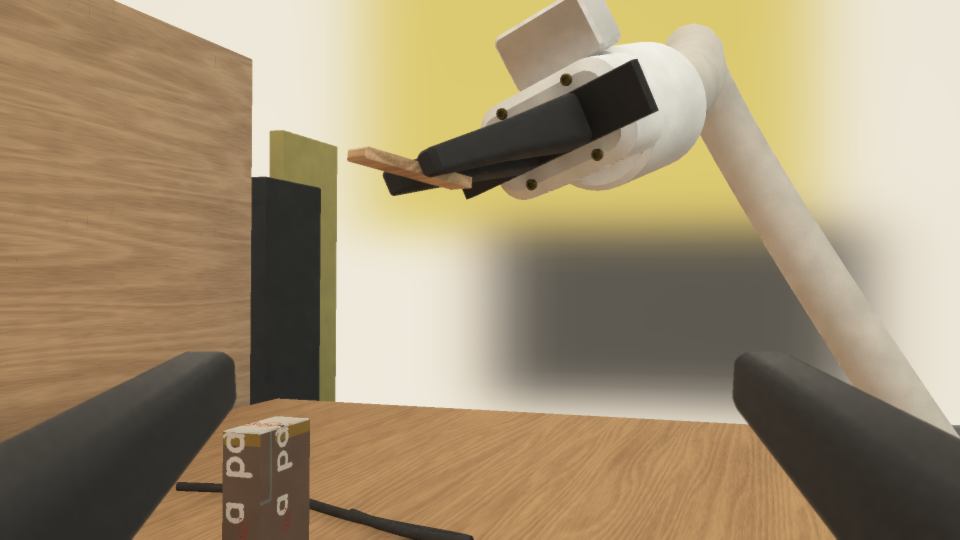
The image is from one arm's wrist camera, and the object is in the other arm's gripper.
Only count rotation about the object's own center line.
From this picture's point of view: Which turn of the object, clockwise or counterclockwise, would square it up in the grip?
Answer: counterclockwise
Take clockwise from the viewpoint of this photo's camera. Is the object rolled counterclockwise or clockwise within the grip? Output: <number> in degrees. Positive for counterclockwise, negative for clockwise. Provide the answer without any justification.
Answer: -17
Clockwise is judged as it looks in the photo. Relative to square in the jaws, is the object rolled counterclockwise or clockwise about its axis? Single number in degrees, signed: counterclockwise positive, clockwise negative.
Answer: -17
